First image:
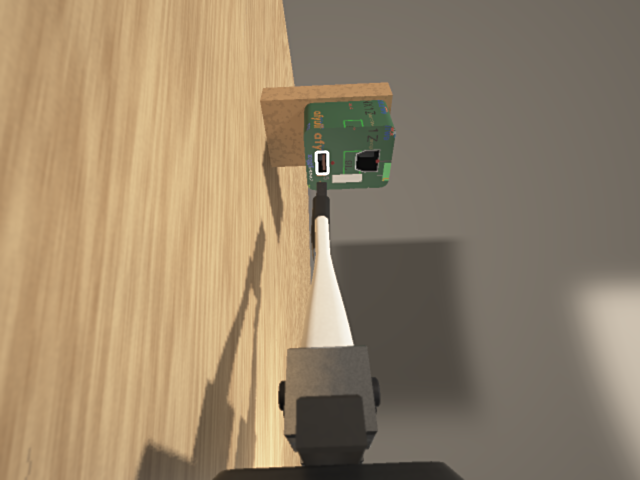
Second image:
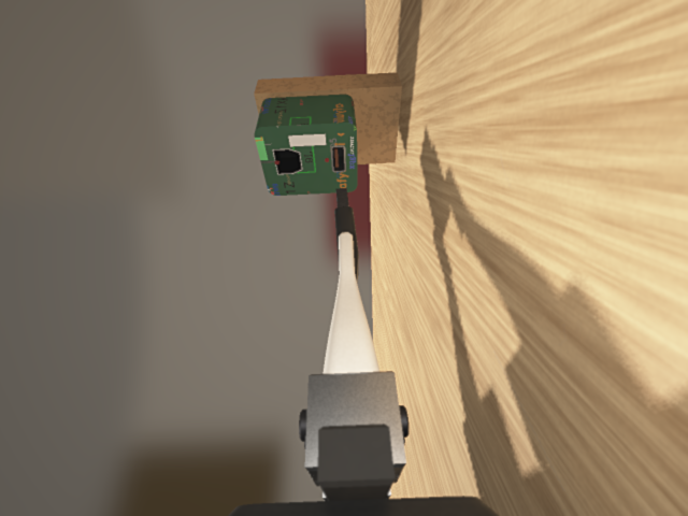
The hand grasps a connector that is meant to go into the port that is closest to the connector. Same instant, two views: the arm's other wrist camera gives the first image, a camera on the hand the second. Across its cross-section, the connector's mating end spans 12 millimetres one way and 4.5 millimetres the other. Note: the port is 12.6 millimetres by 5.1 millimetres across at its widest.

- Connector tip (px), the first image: (322, 192)
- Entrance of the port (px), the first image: (322, 163)
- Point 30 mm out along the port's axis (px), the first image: (323, 201)
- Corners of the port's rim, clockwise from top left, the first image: (316, 152), (326, 152), (327, 173), (317, 173)
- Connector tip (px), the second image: (341, 198)
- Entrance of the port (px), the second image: (338, 159)
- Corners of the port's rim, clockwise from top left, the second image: (332, 147), (343, 146), (344, 170), (333, 171)
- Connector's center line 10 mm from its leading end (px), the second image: (343, 216)
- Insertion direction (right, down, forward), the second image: [-0.04, -0.76, 0.65]
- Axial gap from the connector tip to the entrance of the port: 26.0 mm
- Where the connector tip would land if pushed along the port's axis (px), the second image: (340, 162)
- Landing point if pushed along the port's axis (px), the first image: (320, 160)
